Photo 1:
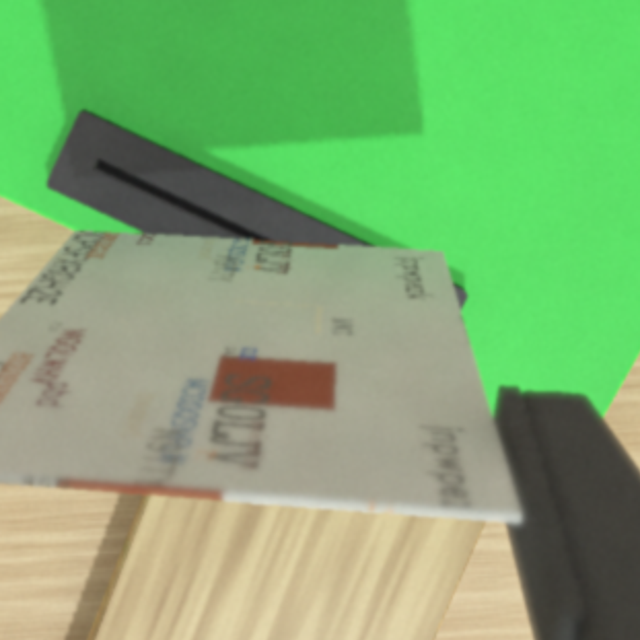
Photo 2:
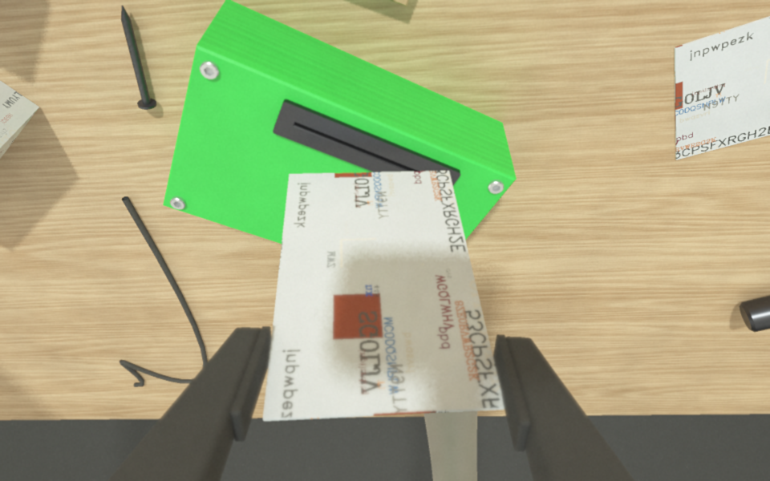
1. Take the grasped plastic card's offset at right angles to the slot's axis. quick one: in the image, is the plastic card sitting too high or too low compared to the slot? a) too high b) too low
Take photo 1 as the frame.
a
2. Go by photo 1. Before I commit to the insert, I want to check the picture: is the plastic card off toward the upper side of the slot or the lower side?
It's off toward the upper side in the picture.
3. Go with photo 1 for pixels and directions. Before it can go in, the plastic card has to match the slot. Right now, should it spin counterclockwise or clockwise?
clockwise
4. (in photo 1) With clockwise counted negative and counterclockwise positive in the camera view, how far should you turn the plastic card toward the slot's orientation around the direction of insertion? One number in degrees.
-24°
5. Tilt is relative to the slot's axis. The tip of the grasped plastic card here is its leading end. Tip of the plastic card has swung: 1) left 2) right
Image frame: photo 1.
2
